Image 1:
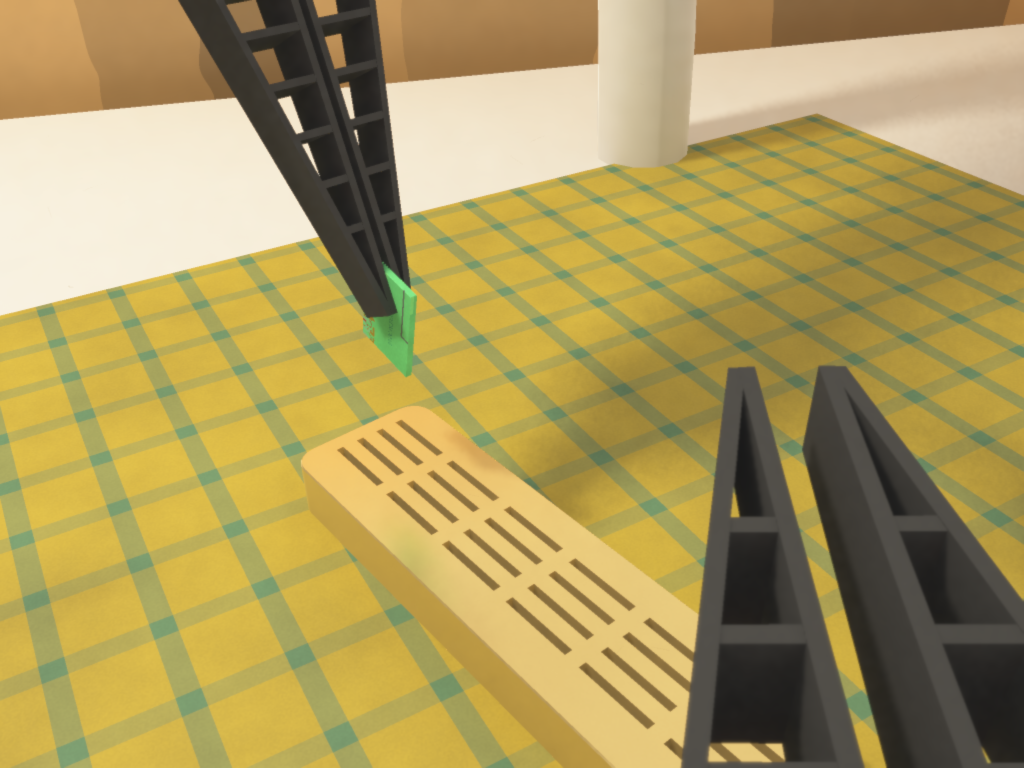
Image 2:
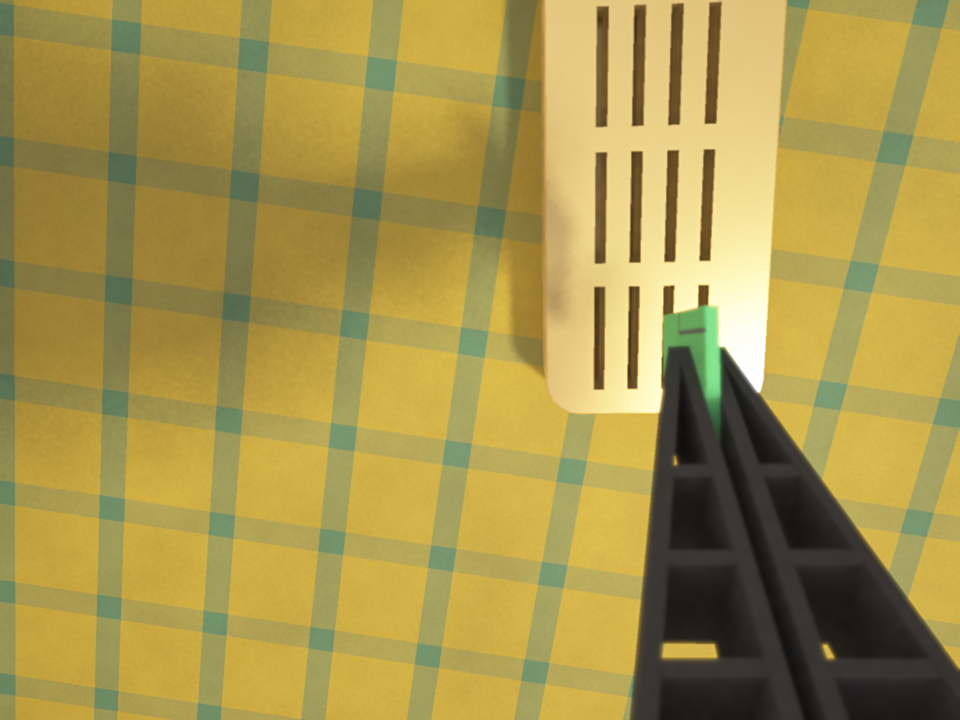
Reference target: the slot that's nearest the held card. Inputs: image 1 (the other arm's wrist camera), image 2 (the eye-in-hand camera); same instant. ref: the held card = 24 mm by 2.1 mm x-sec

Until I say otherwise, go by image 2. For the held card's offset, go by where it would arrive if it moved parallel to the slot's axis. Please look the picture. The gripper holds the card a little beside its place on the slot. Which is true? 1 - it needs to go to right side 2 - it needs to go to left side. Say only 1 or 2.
2
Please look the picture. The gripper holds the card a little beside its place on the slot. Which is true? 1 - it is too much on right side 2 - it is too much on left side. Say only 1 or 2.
1
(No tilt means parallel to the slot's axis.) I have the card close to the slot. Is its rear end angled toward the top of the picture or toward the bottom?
Top
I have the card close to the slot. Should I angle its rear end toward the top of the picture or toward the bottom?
Bottom
